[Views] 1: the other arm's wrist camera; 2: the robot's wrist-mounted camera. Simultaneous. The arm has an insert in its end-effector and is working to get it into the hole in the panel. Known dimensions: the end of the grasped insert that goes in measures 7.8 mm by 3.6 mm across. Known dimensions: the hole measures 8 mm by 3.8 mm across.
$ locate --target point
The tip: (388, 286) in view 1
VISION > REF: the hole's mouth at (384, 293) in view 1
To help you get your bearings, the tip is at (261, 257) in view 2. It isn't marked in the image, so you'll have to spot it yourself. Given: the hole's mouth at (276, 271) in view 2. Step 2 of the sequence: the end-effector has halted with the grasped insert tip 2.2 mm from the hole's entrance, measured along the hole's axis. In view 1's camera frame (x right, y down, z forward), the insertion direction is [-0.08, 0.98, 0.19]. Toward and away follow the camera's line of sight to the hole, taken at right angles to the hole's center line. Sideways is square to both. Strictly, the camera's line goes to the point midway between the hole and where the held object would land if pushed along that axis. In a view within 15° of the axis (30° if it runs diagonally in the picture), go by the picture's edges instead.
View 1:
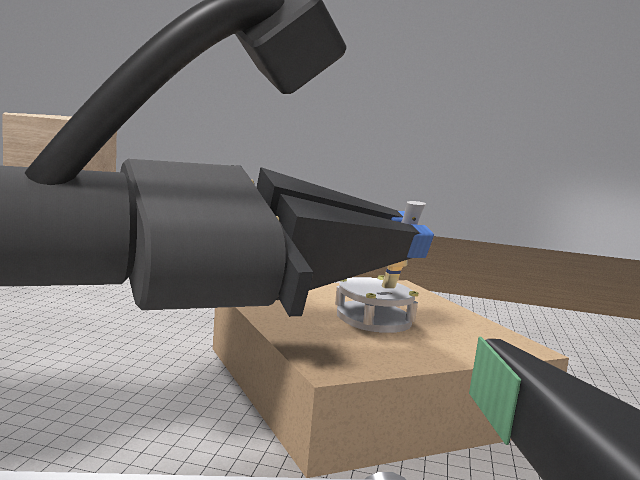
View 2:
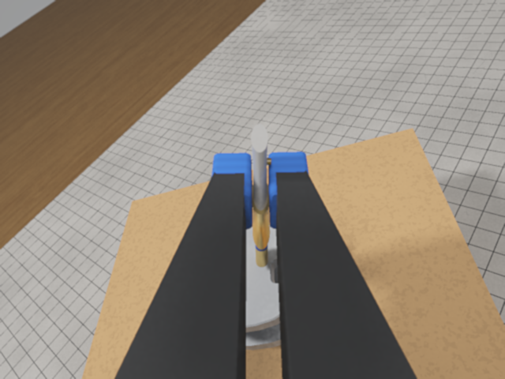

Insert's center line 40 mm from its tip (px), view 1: (412, 215)
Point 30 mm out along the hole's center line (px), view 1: (391, 233)
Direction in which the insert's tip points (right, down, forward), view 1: [-0.22, 0.87, 0.45]
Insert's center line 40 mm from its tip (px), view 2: (259, 159)
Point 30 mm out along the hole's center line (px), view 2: (241, 210)
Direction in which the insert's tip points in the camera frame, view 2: [0.03, 0.70, 0.71]
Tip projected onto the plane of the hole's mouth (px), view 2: (263, 260)
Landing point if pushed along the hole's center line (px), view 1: (387, 290)

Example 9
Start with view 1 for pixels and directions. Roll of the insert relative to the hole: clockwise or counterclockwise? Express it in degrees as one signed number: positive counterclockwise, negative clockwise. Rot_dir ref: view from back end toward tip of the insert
0

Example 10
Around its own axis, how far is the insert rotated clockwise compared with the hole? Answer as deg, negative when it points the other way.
0

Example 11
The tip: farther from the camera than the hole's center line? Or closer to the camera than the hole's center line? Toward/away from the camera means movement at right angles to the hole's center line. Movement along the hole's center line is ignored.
Farther

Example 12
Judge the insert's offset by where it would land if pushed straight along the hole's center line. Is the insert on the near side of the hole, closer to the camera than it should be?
No

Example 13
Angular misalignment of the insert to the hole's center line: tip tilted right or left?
Left

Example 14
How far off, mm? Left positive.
-1.6 mm

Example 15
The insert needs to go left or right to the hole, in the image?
Left

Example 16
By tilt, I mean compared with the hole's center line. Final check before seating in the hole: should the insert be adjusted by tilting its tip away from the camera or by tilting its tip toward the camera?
It should be adjusted by tilting its tip 15° toward the camera.

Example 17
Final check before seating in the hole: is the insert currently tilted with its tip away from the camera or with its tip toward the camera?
It is tilted with its tip 15° away from the camera.
